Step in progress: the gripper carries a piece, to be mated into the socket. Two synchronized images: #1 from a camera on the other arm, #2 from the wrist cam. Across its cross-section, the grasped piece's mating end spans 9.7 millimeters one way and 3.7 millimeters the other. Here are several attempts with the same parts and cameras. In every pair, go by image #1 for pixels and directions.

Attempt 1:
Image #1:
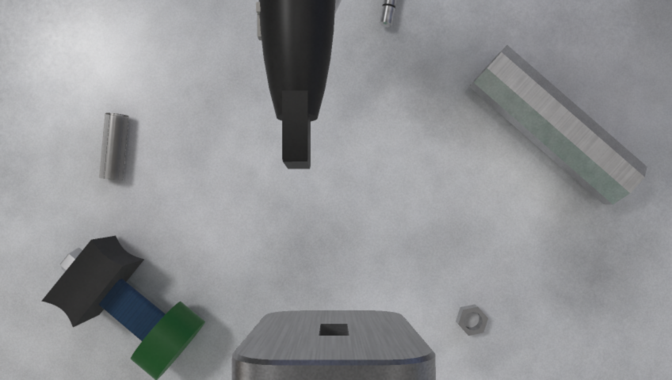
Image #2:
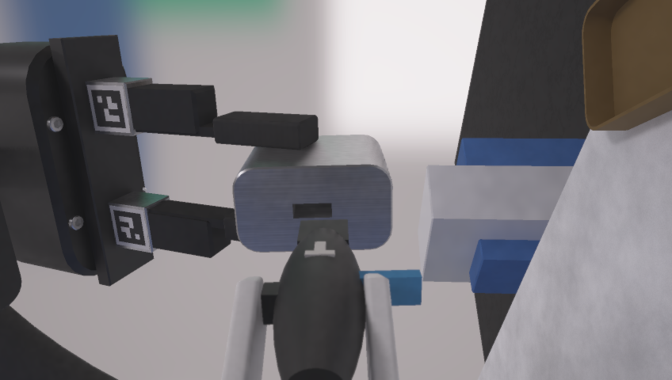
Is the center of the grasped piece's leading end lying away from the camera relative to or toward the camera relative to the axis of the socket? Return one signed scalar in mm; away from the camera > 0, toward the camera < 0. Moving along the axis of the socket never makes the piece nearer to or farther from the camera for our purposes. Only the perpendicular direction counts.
4.0
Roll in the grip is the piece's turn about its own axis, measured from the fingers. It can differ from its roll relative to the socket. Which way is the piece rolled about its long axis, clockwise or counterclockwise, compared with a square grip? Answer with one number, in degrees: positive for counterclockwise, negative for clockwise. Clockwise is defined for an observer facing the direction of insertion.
0
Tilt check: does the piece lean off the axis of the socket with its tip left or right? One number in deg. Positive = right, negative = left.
0

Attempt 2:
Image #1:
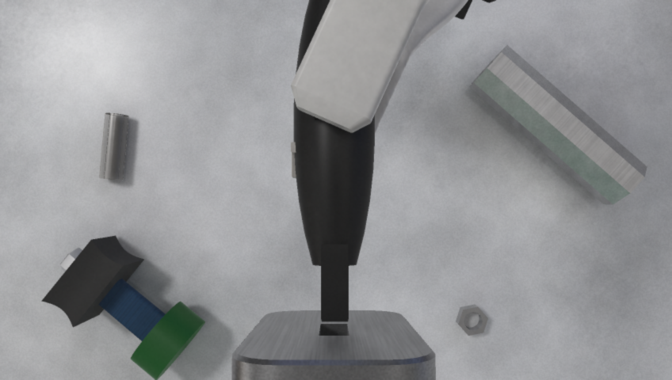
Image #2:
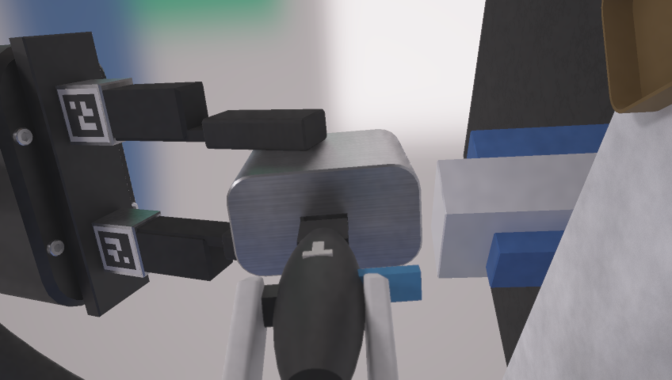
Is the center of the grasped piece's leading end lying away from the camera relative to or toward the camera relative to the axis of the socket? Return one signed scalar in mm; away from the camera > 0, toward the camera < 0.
0.0
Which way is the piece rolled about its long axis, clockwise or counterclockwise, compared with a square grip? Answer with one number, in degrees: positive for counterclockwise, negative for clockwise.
3
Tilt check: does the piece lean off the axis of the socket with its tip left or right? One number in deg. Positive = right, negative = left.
0
